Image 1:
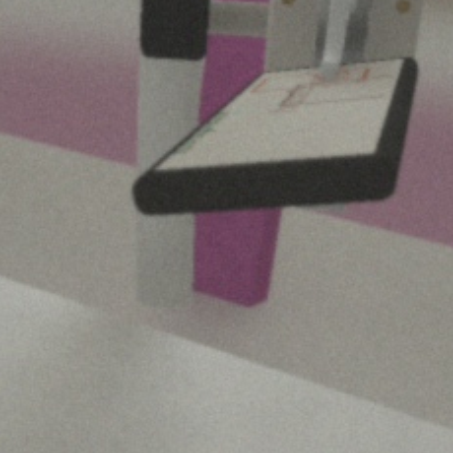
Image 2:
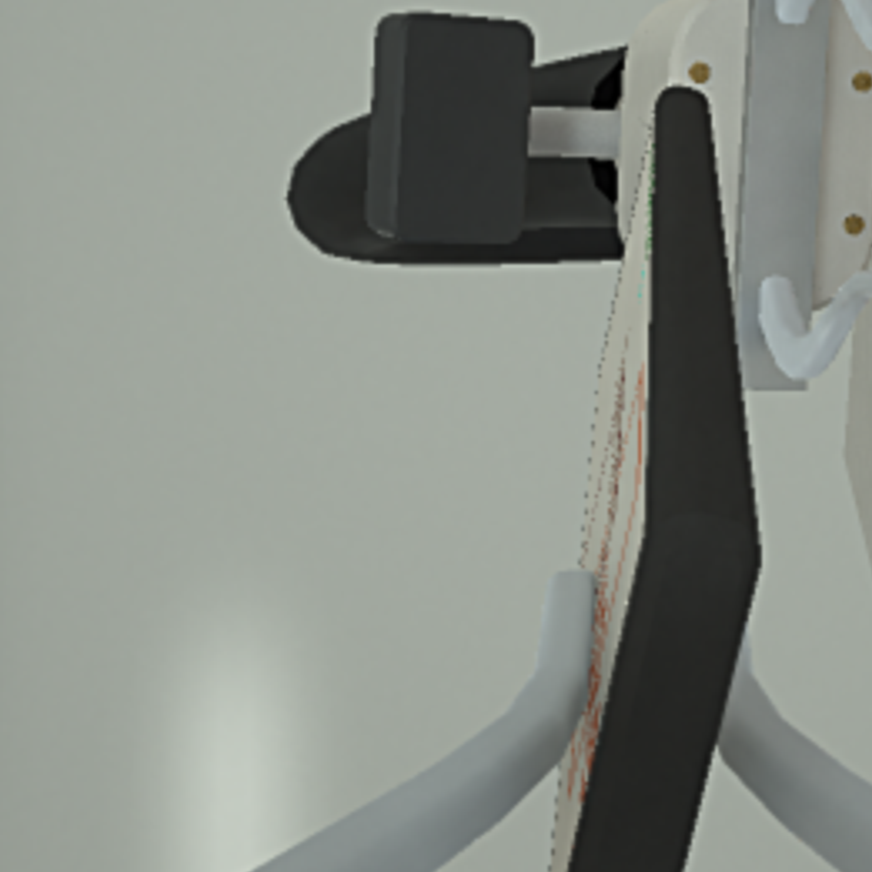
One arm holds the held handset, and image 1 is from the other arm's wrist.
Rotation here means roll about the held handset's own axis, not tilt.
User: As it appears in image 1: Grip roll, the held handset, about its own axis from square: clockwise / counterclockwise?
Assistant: counterclockwise
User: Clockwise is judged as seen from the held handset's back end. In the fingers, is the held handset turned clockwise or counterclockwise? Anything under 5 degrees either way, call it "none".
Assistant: clockwise
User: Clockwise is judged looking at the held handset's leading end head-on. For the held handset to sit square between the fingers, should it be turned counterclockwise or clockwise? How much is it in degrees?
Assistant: clockwise, 11 degrees
